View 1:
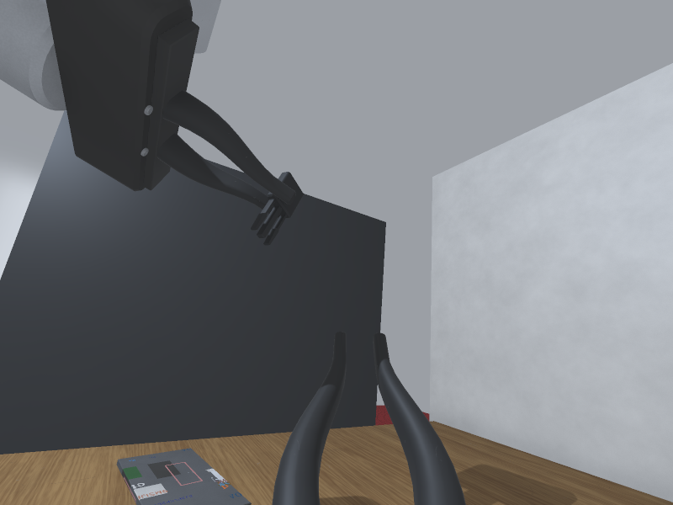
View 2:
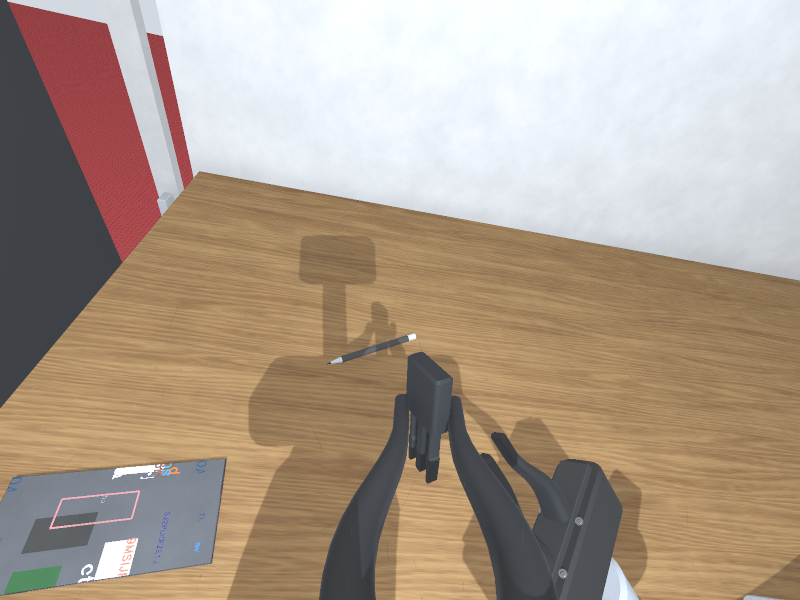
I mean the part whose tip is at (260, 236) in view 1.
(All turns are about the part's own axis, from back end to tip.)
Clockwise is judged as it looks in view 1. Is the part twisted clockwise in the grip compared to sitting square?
Yes
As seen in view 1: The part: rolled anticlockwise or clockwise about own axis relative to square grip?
Clockwise
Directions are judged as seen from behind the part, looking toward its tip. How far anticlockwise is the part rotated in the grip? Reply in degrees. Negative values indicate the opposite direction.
30.8
